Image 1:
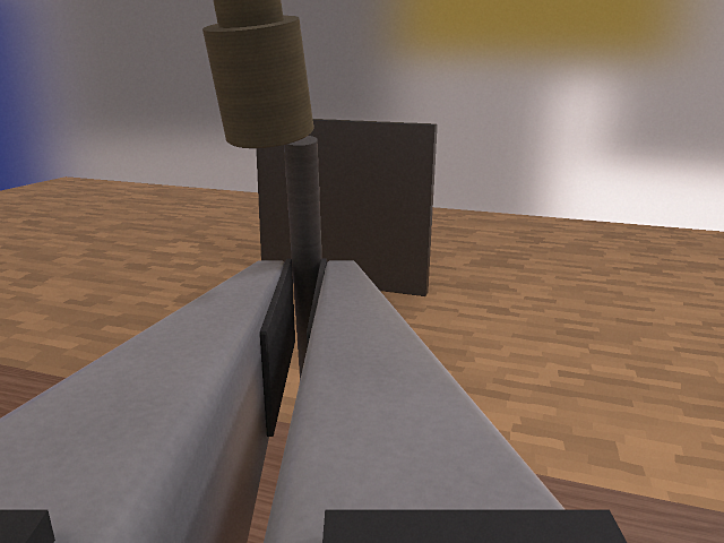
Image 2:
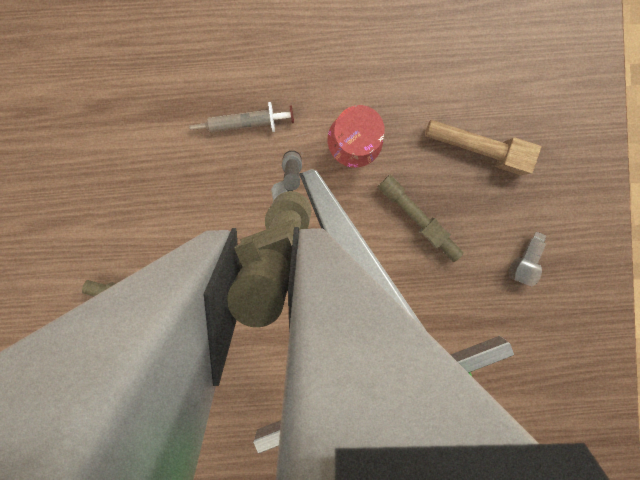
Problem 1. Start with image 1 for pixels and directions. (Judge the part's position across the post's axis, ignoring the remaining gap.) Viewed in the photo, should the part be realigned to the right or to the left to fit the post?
Right
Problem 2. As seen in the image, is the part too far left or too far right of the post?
Too far left
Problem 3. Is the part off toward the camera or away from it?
toward
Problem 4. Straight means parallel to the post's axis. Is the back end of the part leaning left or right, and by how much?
Left, 5.2°
